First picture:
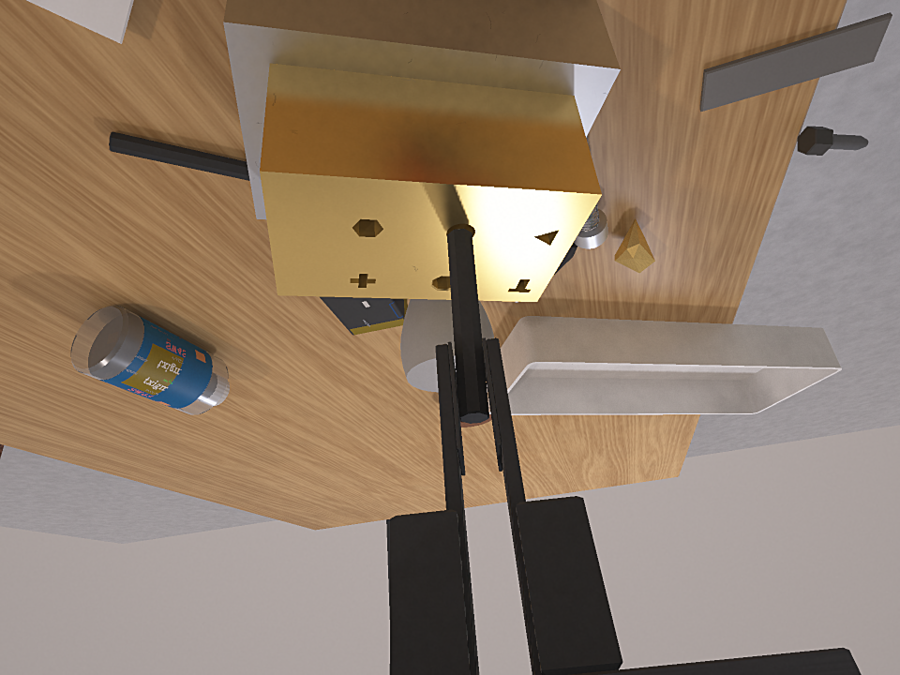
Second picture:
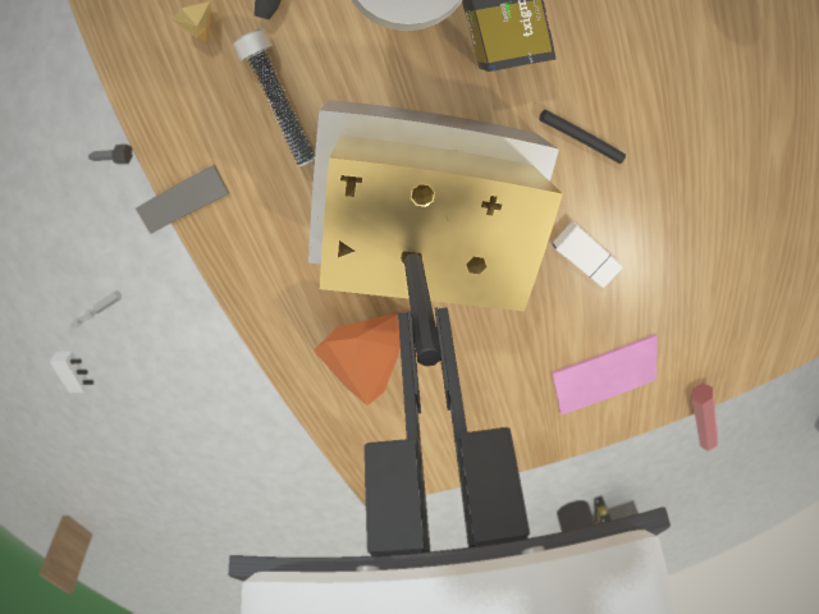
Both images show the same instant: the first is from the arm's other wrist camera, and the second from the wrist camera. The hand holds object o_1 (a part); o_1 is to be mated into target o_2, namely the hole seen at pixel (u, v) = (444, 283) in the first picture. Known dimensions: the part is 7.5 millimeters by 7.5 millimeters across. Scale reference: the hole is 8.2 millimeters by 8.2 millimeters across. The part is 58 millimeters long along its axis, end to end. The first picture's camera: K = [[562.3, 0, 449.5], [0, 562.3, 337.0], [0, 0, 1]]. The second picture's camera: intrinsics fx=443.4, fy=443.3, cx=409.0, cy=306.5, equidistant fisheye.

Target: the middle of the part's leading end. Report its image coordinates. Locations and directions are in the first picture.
[459, 236]

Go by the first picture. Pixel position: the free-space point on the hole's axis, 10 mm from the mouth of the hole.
[447, 308]

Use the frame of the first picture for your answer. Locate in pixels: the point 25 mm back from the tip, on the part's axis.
[465, 305]

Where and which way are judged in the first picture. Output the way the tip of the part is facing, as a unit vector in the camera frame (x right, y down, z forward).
[-0.05, -0.86, 0.50]

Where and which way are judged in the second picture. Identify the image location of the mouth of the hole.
[422, 195]

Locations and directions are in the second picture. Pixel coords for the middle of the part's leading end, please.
[413, 261]

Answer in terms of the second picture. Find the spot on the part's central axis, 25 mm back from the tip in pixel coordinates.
[419, 295]

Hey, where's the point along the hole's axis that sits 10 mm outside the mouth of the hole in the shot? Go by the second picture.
[424, 204]

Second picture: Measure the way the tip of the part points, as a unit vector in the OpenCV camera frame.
[-0.08, -0.59, 0.80]

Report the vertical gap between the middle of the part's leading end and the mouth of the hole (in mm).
1.8

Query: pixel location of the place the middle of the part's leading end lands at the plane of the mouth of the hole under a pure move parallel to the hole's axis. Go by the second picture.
[412, 259]

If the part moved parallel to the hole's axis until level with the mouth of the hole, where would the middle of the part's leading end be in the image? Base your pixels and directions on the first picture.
[459, 231]

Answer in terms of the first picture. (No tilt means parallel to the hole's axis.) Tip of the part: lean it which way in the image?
Left

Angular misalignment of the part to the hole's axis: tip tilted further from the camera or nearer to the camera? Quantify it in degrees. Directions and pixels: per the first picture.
2 degrees further

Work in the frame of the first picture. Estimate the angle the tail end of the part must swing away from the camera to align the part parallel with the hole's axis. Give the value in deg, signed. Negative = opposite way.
2

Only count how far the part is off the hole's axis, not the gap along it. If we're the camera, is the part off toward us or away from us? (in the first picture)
toward us

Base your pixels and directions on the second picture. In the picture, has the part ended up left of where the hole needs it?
Yes

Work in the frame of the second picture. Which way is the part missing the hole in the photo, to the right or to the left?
It's missing it to the left.
